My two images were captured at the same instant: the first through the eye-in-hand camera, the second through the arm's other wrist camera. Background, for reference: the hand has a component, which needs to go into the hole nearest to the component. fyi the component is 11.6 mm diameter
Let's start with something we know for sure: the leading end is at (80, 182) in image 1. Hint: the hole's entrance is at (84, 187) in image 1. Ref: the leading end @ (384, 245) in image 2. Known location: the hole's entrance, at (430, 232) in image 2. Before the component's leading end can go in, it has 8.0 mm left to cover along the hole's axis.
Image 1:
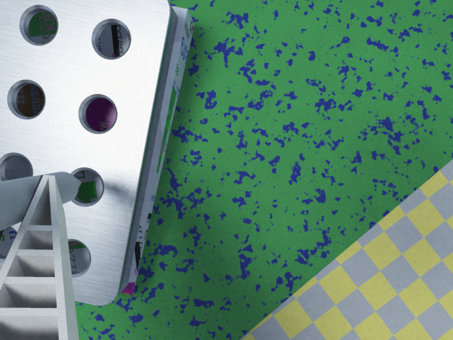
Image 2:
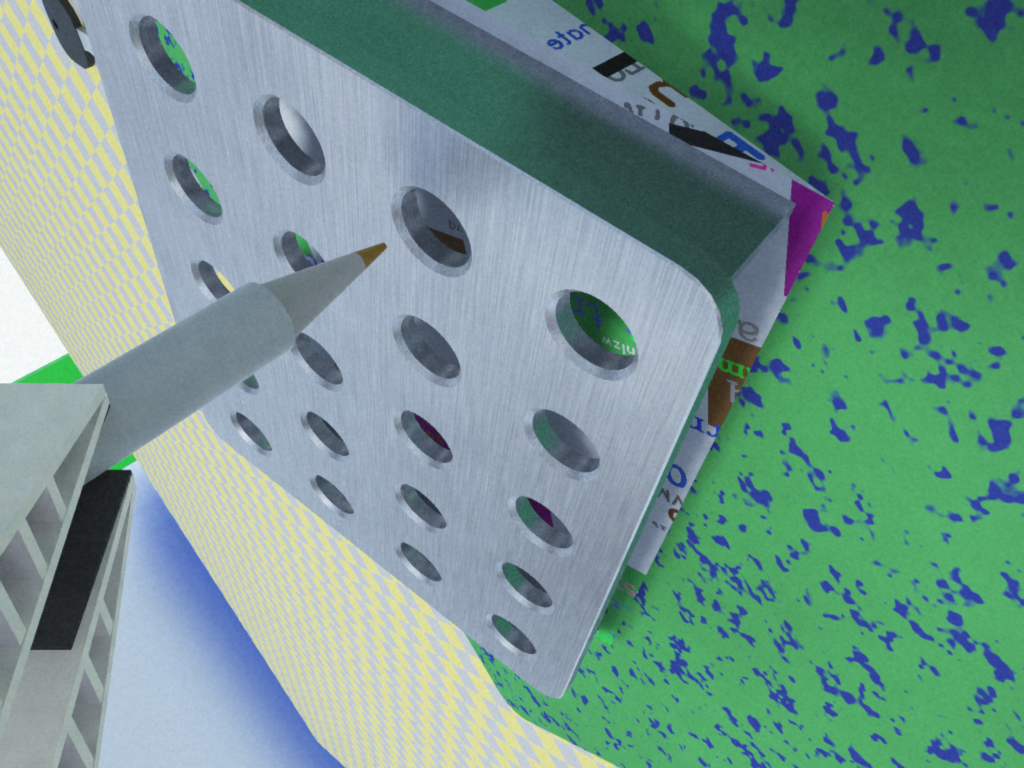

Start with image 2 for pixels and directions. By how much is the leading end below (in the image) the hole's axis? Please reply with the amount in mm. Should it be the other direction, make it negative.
-3.1
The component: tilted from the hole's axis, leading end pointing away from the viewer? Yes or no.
Yes
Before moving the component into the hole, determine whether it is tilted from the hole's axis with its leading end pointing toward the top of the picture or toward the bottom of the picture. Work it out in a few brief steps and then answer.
Leading end at (384, 245)
50 mm back along its center line: (122, 406)
If it were straight, that would be at (138, 442)
The difference has a component of 36.8 px toward the top of the picture
At about 7.62 px/mm, that's 36.8 / 7.62 = 4.8 mm
Its tail end leans asin(4.8 / 50) = 6° that way, so its leading end points toward the bottom of the picture
=> Down
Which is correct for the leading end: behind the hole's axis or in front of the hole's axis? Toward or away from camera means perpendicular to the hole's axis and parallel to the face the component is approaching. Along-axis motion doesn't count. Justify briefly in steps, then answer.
Image 2: leading end at (384, 245), hole at (430, 232)
Image 1: leading end at (80, 182), hole at (84, 187)
Let g be the gap along the axis, d the offset away from image 2's camera, and s the offset downward in image 2
s ≈ -3.1 mm
In image 2 it looks 7.2 mm out along the axis: 0.84 g + 0.54 d + 0.01 s = 7.2
In image 1 it looks -2.5 mm across the axis (down is positive): -0.83 d + 0.55 s = -2.5
Solving: g = 8.0 mm, d = 1.0 mm
=> Behind
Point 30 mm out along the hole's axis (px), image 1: (52, 194)
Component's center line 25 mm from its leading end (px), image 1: (62, 187)
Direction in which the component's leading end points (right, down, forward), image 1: [-0.08, -0.05, 1.00]
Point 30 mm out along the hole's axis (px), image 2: (302, 338)
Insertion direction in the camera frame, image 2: [0.61, -0.61, 0.51]
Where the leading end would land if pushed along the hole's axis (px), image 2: (416, 219)
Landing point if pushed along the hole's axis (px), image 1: (87, 180)
